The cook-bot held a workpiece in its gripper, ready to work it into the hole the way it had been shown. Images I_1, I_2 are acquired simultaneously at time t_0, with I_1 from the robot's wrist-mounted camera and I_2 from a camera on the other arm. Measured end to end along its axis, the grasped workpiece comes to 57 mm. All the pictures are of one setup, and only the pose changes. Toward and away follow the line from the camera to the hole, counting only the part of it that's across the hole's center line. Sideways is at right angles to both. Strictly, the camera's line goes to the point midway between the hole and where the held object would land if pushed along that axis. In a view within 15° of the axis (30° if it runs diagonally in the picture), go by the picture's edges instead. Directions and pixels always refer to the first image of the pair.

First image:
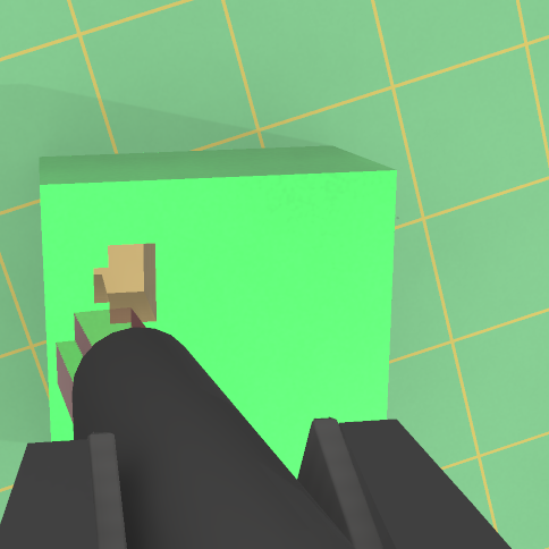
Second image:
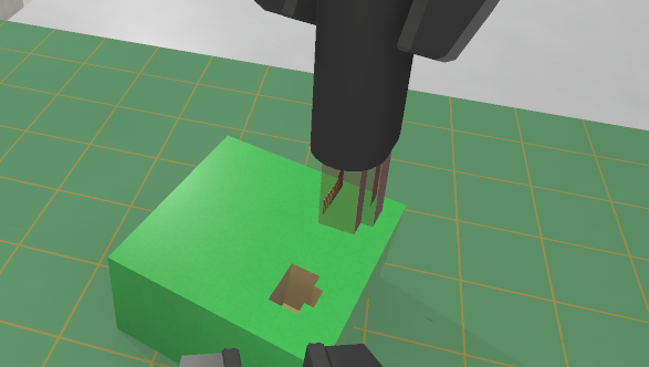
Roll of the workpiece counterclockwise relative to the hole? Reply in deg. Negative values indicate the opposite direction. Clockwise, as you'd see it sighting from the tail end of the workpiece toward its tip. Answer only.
0.0
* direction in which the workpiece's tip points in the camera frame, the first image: [-0.21, -0.19, 0.96]

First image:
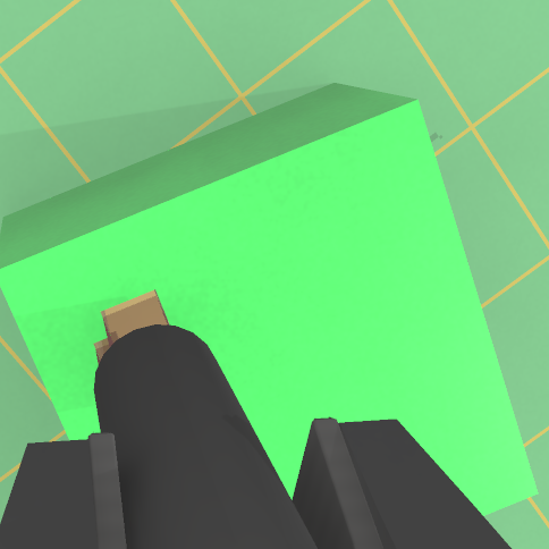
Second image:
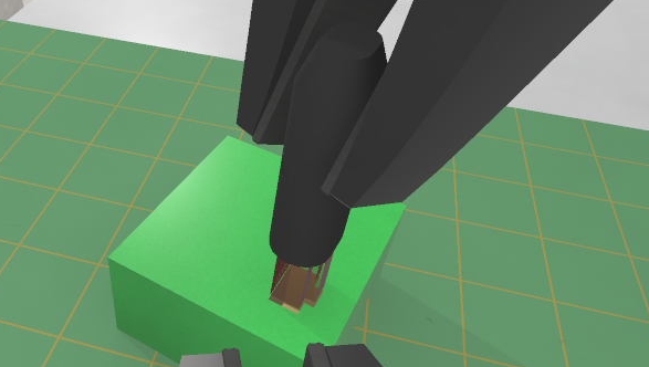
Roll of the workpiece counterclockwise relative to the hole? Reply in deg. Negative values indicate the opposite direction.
0.0
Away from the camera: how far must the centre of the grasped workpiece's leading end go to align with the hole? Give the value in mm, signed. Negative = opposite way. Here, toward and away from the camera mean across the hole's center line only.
0.0
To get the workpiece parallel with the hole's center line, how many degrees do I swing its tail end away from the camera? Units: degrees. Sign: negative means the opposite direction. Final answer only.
-0.2
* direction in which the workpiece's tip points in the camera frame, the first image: [-0.09, -0.21, 0.97]

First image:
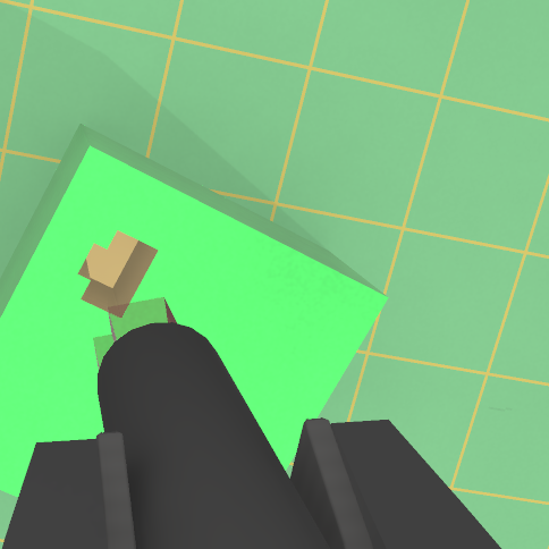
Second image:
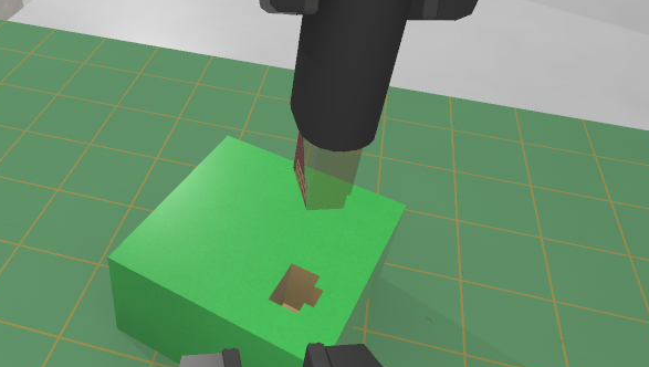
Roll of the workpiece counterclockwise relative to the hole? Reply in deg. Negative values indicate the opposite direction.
36.7
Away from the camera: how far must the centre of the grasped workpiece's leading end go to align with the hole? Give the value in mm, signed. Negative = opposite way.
-0.1
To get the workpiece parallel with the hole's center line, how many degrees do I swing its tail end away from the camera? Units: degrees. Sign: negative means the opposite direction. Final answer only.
-0.6
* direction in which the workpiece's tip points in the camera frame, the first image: [-0.10, -0.22, 0.97]

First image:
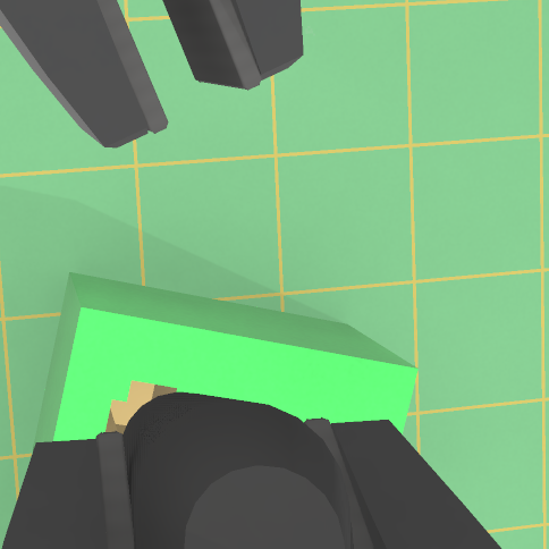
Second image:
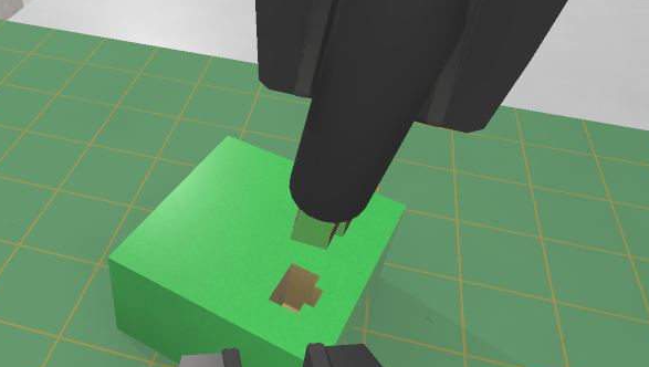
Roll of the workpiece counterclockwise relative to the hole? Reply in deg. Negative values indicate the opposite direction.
14.0
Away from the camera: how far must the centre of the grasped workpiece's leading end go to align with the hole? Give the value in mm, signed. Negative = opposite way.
4.2
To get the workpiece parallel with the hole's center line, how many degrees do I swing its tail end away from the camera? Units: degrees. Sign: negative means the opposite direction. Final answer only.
18.0
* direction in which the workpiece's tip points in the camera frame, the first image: [-0.02, 0.19, 0.98]
